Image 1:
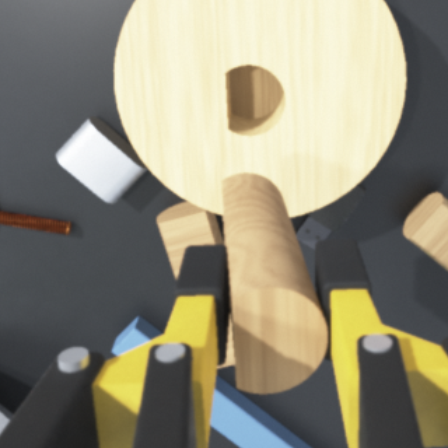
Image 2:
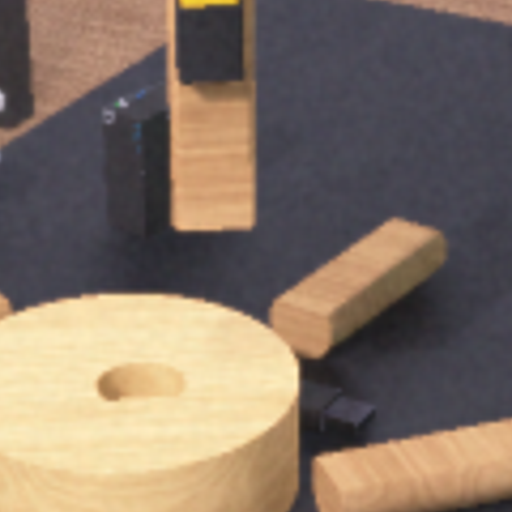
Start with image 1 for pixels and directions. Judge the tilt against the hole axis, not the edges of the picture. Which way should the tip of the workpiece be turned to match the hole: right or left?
Right
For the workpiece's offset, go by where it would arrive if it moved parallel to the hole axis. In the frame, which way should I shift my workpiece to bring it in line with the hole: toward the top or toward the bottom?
top
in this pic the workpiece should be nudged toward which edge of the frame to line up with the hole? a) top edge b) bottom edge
a
